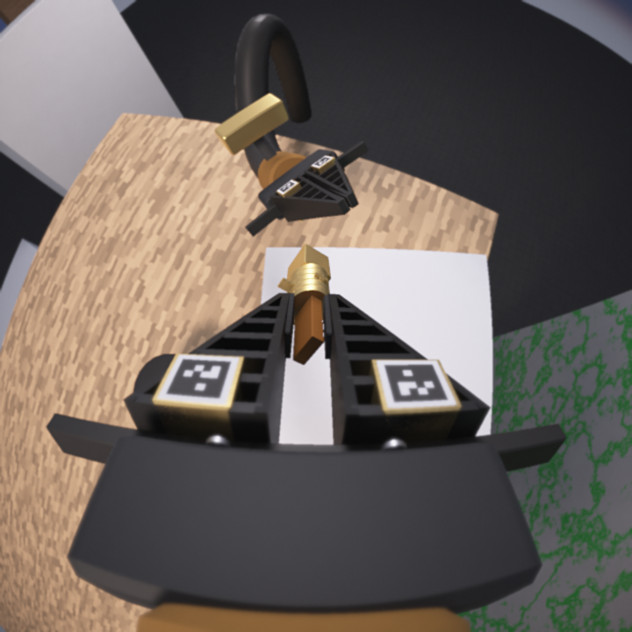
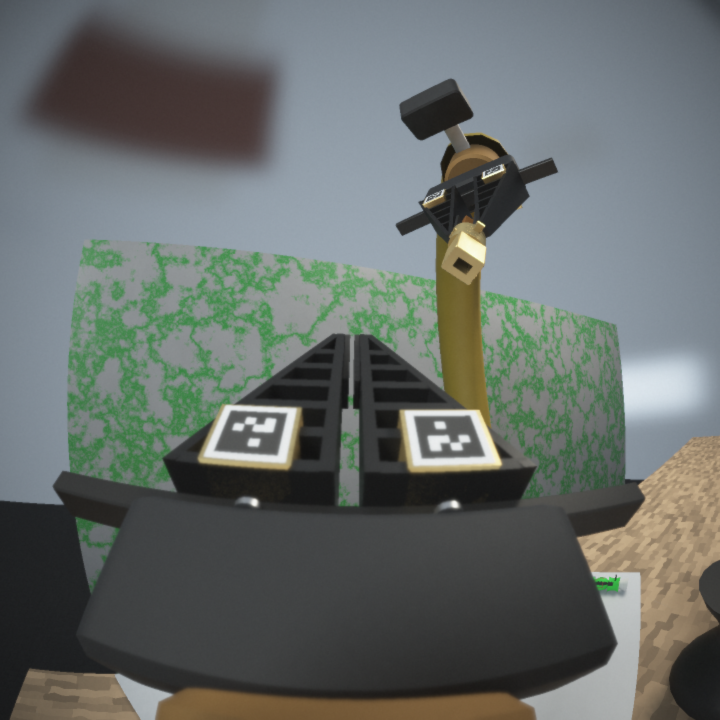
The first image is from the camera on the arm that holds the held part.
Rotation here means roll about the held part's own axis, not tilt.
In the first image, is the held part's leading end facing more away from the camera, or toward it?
away
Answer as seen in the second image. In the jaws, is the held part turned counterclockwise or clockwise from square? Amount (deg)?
counterclockwise, 32°
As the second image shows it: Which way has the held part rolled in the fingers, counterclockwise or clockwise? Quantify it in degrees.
counterclockwise, 32°
